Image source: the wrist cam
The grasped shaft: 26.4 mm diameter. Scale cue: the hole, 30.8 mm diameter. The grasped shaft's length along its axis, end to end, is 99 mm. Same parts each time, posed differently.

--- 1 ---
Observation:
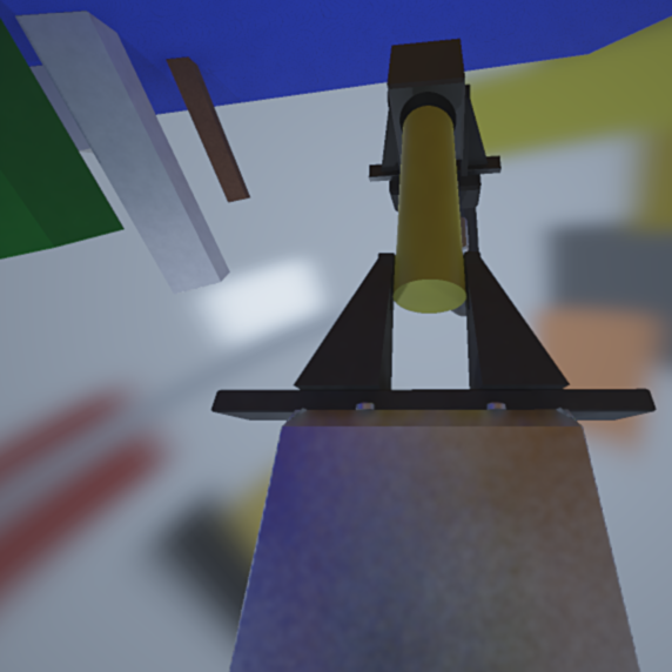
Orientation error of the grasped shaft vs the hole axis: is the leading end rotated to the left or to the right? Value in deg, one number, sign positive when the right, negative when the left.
0
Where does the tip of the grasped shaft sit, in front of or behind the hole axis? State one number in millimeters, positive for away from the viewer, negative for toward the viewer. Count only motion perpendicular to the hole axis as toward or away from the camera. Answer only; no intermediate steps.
0.0

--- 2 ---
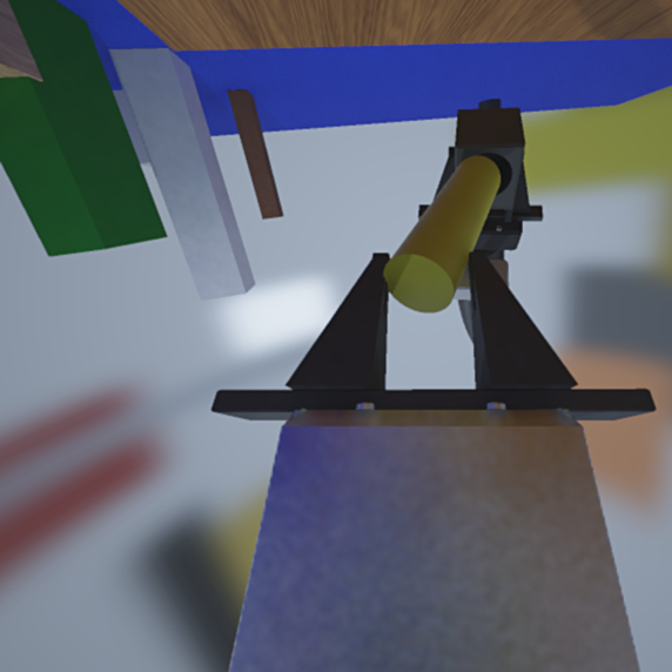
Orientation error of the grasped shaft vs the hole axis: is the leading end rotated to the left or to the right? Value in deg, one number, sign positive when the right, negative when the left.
12
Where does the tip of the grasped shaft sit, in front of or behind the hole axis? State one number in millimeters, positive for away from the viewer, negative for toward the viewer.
-3.7

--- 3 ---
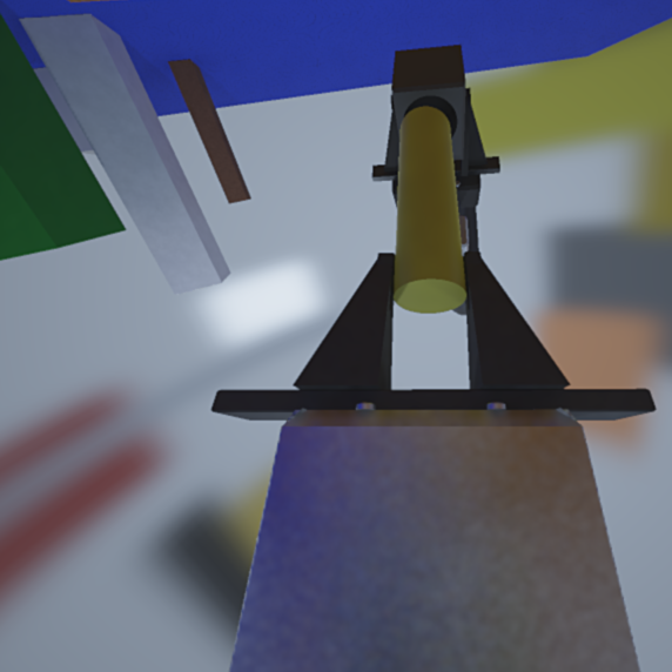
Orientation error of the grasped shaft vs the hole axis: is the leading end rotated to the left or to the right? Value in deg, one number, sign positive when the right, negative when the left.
-1
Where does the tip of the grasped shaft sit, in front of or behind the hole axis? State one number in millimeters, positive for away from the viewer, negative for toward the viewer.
-4.9

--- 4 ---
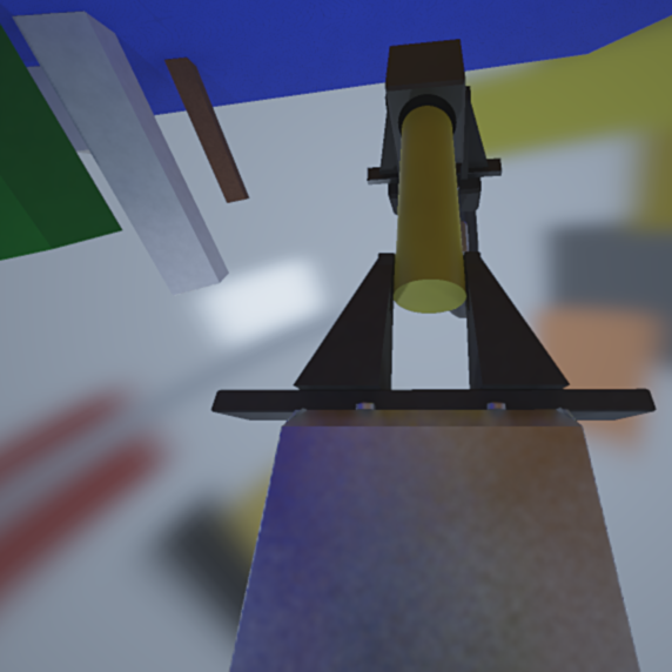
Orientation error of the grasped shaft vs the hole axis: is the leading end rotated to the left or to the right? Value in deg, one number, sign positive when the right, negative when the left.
0
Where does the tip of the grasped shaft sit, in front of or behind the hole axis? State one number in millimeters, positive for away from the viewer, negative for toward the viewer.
2.0

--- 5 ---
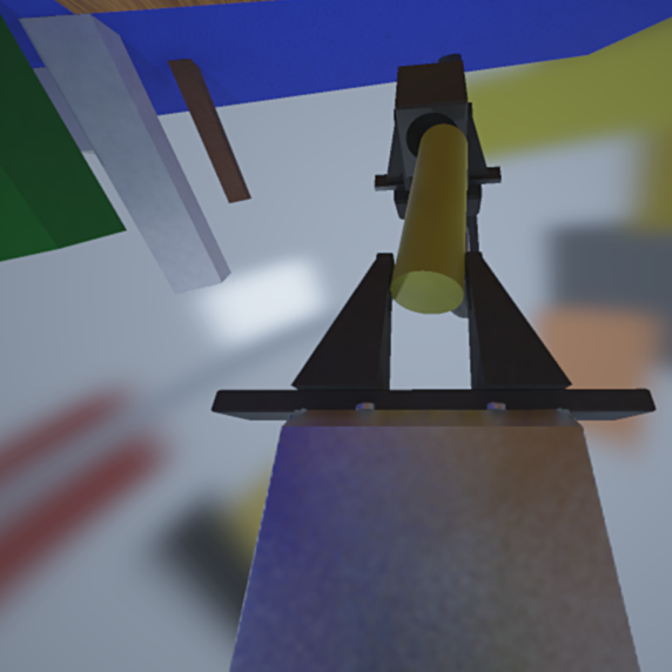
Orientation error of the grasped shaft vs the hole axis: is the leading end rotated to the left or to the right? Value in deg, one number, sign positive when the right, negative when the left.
5
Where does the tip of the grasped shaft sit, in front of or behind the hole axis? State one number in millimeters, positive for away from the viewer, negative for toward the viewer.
-1.1
